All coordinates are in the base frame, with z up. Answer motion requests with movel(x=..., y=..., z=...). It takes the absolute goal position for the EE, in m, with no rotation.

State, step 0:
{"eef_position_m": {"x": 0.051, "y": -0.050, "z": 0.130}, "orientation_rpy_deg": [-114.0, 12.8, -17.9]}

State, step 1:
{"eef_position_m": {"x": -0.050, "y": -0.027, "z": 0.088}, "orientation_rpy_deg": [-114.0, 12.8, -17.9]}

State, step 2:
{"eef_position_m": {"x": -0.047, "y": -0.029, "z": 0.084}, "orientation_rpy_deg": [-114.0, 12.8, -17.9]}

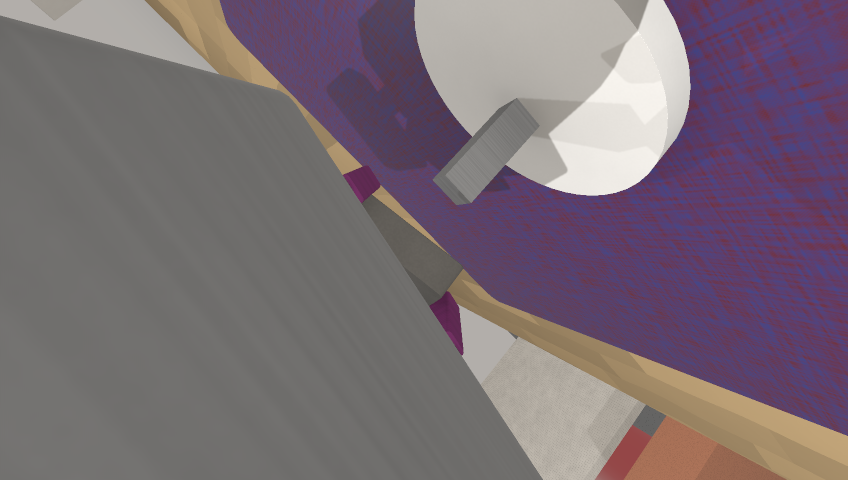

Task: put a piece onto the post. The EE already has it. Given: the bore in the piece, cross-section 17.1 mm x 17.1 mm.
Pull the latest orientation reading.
[-114.0, 12.8, -17.9]

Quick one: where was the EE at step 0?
{"x": 0.051, "y": -0.050, "z": 0.130}

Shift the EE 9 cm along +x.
movel(x=0.043, y=-0.029, z=0.084)

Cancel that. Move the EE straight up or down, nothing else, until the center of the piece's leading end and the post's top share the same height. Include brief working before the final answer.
Now at {"x": -0.047, "y": -0.029, "z": 0.084}
Move by {"x": 0.000, "y": 0.000, "z": -0.026}
x: -0.047 + 0.000 = -0.047
y: -0.029 + 0.000 = -0.029
z: 0.084 - 0.026 = 0.058
Final answer: movel(x=-0.047, y=-0.029, z=0.058)
